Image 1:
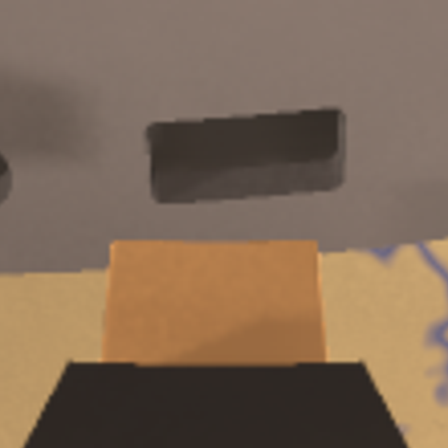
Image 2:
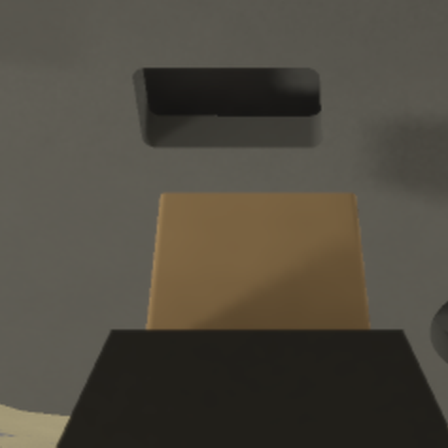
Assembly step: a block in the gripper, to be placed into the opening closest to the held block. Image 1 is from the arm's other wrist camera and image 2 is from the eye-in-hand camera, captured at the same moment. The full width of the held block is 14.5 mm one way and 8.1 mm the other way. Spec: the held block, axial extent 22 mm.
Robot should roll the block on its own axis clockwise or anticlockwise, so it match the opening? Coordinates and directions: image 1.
anticlockwise
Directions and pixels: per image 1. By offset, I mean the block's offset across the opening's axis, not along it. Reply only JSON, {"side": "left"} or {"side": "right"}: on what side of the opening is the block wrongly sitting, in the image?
{"side": "left"}
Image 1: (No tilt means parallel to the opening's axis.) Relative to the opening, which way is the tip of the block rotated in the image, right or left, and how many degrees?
Right, 3 degrees
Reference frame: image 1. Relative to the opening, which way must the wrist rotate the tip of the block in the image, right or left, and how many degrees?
Left, 3 degrees
